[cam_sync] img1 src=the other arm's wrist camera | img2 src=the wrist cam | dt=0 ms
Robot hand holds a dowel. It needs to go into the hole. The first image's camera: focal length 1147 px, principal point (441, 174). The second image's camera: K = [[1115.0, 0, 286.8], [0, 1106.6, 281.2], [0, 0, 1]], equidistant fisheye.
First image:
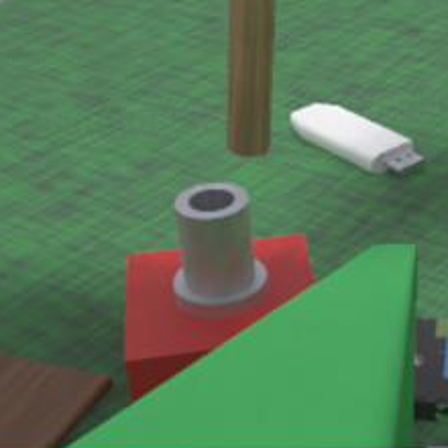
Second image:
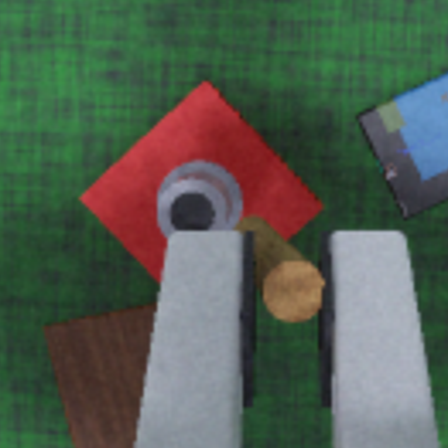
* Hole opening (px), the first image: (211, 200)
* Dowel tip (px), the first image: (248, 146)
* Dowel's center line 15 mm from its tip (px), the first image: (250, 64)
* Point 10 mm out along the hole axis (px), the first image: (206, 150)
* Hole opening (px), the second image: (192, 214)
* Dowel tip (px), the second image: (252, 236)
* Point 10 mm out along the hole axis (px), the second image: (187, 220)
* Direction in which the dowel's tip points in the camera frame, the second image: [-0.11, -0.14, 0.98]
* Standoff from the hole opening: 14.6 mm
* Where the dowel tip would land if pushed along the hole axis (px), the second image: (255, 225)
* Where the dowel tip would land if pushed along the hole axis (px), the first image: (255, 221)
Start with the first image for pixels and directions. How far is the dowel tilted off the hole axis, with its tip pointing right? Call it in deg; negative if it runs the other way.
-6
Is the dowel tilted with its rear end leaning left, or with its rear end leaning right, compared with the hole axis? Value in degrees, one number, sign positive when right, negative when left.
6
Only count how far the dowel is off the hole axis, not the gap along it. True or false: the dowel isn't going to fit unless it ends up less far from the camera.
False
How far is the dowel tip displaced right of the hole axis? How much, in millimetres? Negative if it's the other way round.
7.2
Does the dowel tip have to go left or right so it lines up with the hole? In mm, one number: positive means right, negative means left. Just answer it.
-7.2
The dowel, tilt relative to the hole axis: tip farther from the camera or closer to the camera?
Farther
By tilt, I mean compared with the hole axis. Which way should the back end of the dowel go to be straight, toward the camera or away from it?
Away from the camera, by 2°.
